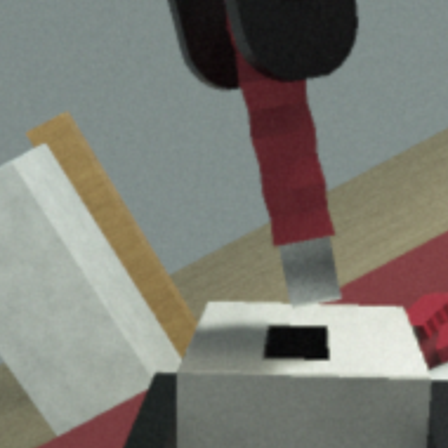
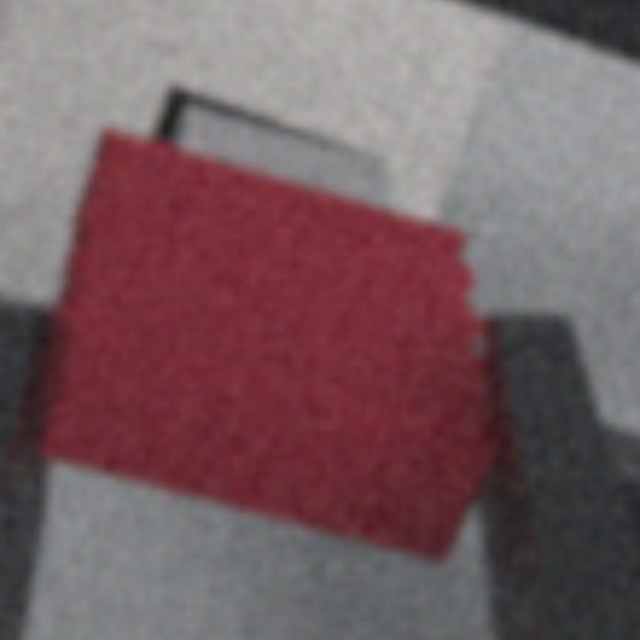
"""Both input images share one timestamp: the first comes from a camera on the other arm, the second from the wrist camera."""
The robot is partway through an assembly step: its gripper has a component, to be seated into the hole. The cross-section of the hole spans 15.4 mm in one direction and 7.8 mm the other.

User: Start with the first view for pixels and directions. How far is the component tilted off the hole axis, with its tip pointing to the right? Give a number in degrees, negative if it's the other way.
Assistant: 13
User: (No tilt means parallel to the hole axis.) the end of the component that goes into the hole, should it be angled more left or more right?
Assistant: left
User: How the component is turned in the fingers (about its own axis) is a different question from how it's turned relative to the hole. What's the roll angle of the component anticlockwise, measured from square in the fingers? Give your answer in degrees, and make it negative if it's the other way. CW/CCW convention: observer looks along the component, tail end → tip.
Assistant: -16
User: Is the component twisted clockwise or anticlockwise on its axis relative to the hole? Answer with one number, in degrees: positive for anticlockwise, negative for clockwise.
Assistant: 3
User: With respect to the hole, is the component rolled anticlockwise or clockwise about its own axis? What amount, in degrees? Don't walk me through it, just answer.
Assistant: anticlockwise, 3°
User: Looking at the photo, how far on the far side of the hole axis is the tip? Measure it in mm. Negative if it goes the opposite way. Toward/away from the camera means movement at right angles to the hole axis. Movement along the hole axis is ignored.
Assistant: 0
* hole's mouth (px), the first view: (297, 341)
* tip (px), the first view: (313, 291)
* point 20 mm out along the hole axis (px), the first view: (301, 189)
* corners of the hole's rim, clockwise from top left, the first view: (269, 324), (326, 326), (328, 360), (264, 358)
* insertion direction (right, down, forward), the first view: [-0.05, 0.97, 0.25]
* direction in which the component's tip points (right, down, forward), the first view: [0.17, 0.95, 0.27]
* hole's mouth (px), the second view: (257, 177)
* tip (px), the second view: (273, 172)
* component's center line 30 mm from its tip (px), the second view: (267, 396)
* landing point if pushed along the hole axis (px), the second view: (267, 152)
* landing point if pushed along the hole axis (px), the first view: (311, 341)
